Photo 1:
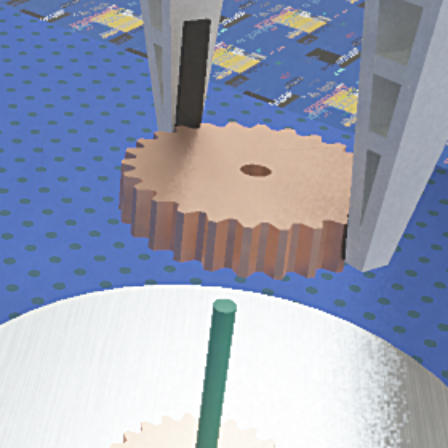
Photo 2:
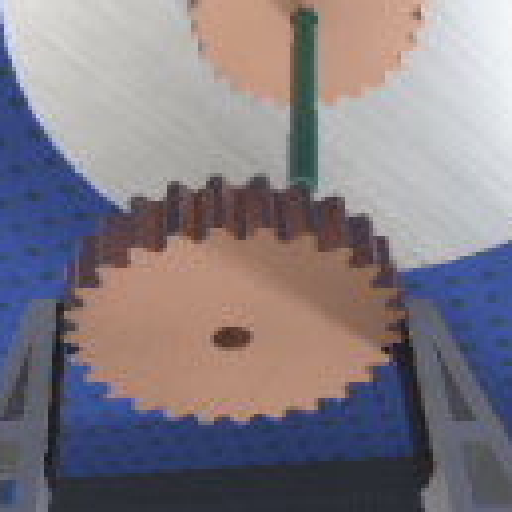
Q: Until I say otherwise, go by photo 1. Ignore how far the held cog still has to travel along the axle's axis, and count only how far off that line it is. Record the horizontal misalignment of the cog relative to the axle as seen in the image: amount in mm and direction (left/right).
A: 2.6 mm right
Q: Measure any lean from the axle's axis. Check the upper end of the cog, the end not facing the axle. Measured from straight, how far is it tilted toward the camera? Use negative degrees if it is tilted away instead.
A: -6.9°
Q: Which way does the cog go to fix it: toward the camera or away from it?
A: Away from the camera, 12.8 mm.
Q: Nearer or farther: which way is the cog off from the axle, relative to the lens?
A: Nearer
